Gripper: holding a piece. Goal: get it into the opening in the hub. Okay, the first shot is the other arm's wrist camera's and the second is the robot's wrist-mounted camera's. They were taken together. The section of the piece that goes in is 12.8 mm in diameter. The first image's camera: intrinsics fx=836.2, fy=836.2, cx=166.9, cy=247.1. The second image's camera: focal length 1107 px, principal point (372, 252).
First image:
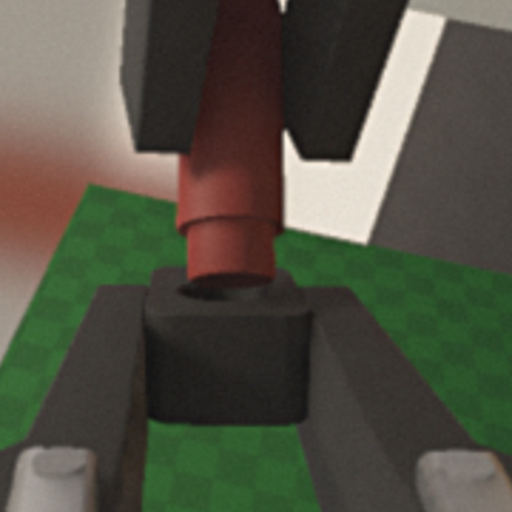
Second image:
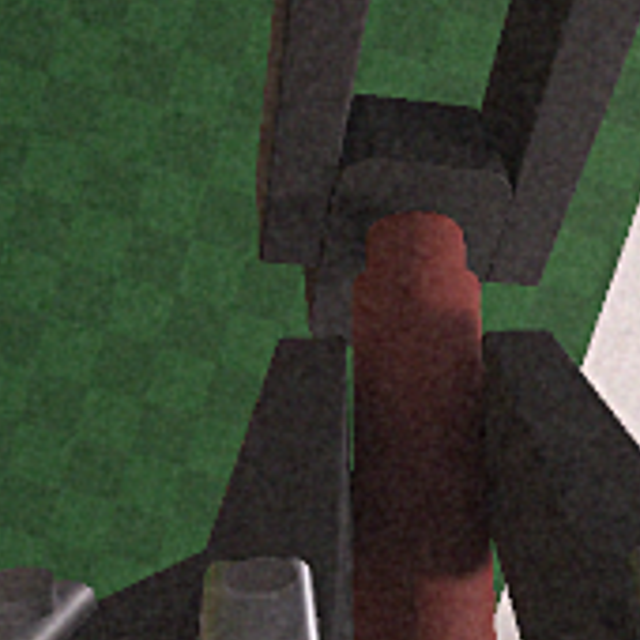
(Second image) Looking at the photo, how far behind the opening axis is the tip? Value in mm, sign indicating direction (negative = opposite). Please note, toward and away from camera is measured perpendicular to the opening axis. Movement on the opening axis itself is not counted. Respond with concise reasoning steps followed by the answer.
The second image: tip at (414, 233), opening at (412, 251)
The first image: tip at (231, 280), opening at (222, 290)
Let g be the gap along the axis, d the offset away from the second image's camera, and s the offset to the right in the second image
s ≈ 0.8 mm
In the second image it looks -2.3 mm out along the axis: 0.64 g + 0.77 d = -2.3
In the first image it looks 1.4 mm out along the axis: 0.97 g + 0.21 d - 0.09 s = 1.4
Solving: g = 2.6 mm, d = -5.2 mm
=> -5.2
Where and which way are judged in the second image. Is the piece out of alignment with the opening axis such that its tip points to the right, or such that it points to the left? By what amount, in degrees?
right, 9°
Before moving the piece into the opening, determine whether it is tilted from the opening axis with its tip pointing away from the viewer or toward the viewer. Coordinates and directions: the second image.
toward
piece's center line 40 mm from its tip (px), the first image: (230, 33)
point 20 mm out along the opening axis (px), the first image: (223, 159)
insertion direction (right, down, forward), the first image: [0.00, 0.98, 0.18]
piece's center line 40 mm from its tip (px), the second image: (420, 542)
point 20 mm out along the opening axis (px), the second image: (432, 354)
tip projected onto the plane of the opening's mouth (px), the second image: (412, 221)
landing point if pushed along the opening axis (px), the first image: (231, 298)
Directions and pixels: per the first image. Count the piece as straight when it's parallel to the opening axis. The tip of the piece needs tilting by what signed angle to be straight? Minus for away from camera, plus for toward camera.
-25°
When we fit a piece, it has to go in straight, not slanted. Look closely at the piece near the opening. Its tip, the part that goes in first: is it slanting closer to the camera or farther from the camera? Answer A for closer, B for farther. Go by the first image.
A
